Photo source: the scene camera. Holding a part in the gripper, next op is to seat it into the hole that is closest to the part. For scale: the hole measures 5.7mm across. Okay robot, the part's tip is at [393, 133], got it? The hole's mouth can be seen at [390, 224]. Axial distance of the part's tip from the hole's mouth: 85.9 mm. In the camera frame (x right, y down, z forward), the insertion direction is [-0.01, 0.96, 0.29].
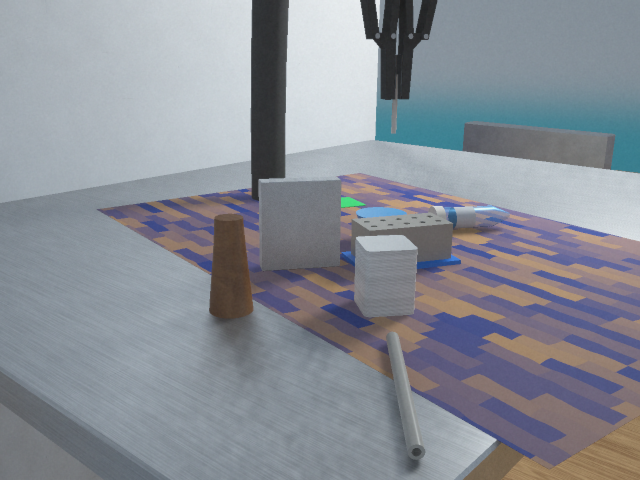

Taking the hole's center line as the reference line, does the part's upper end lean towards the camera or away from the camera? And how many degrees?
Can't tell exactly from this view: probably between 23 degrees towards and 7 degrees away. A closer look or another angle would help.
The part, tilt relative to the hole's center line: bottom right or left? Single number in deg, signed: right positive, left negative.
0
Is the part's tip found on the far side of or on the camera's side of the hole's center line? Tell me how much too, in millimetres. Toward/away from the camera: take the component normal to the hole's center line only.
Can't tell exactly from this view: probably between 4.0 mm to the camera's side and 12.0 mm to the far side. A closer look or another angle would help.
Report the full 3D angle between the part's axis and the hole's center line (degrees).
0 degrees
